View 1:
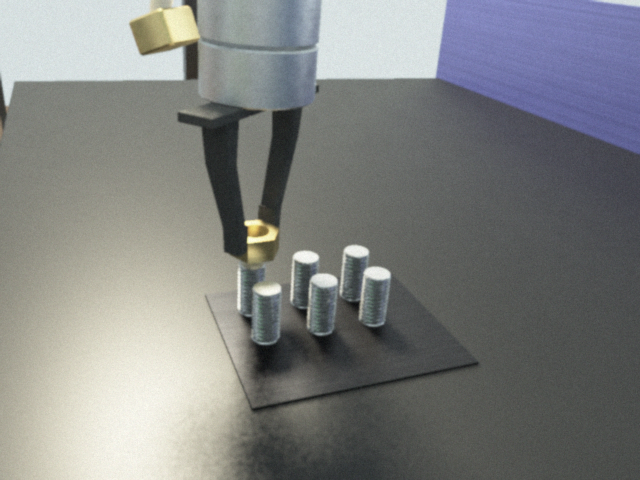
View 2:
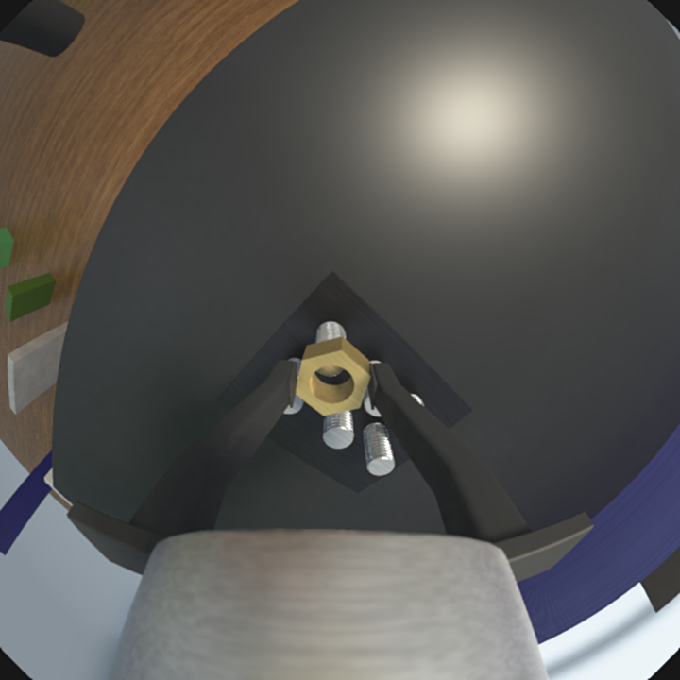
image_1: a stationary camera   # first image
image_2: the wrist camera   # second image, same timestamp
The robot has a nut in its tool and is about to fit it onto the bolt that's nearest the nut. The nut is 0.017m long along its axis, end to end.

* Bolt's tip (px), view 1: [252, 262]
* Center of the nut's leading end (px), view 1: [254, 252]
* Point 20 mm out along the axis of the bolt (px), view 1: [253, 238]
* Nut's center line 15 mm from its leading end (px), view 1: [254, 233]
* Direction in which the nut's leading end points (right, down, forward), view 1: [-0.06, 0.89, 0.46]
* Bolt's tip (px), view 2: [329, 361]
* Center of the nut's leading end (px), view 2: [333, 368]
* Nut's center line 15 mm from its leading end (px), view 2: [332, 383]
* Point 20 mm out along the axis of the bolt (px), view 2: [328, 379]
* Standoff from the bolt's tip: 7.9 mm
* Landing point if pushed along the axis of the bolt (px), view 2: [333, 361]
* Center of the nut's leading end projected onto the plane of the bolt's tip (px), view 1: [254, 261]
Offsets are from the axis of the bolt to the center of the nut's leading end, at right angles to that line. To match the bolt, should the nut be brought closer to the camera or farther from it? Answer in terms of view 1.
Closer
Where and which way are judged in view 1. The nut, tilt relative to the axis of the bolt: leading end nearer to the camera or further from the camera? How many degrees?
Further, 2°
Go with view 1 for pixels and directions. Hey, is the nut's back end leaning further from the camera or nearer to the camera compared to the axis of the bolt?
Nearer
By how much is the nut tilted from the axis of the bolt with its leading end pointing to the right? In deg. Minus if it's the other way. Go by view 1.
1
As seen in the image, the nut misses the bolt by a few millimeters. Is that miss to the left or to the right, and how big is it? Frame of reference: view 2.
To the right, 2.4 mm
